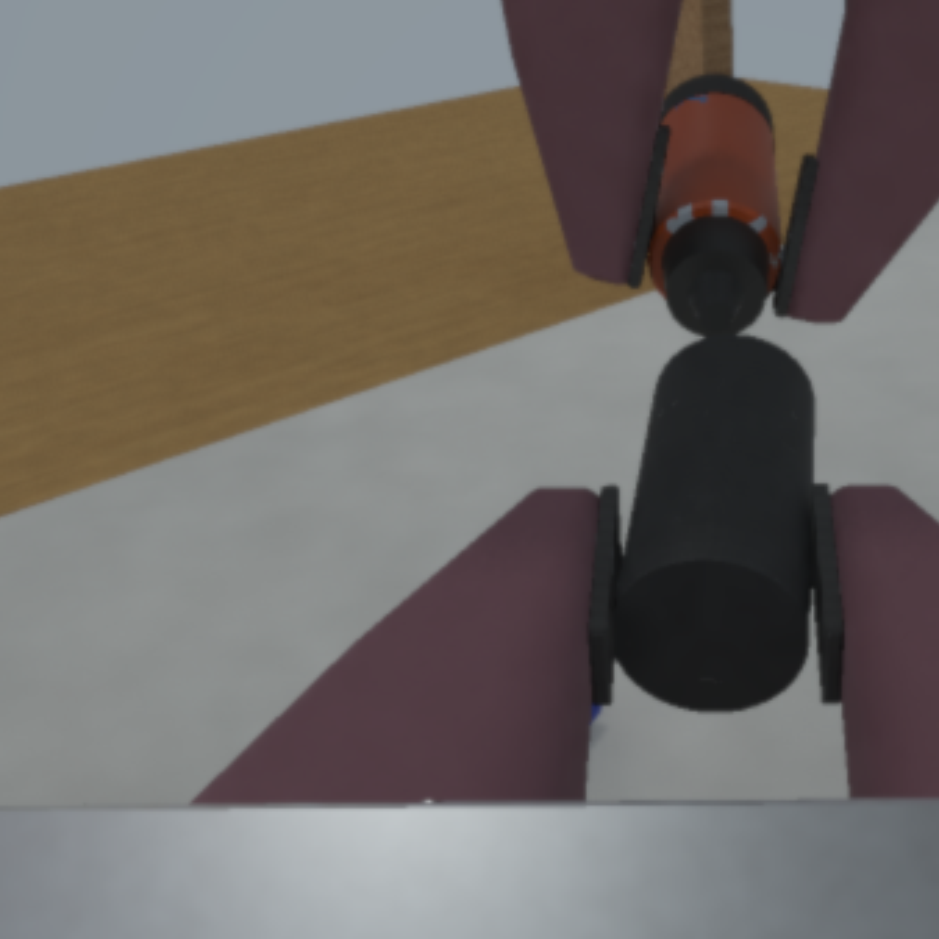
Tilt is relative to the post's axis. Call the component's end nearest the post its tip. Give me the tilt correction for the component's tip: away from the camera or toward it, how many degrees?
Toward the camera, 2°
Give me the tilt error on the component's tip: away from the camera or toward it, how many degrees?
Away from the camera, 2°
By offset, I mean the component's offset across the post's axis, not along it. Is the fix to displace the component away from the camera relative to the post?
Yes
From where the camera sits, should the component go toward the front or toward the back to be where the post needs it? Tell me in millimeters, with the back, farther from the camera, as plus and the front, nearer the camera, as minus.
+3 mm
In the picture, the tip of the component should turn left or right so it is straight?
left
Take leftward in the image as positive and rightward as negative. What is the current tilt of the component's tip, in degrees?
-4°
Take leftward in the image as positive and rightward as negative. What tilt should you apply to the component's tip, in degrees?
4°
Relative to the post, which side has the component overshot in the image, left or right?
Right
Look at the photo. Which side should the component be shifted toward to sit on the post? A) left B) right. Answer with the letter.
A
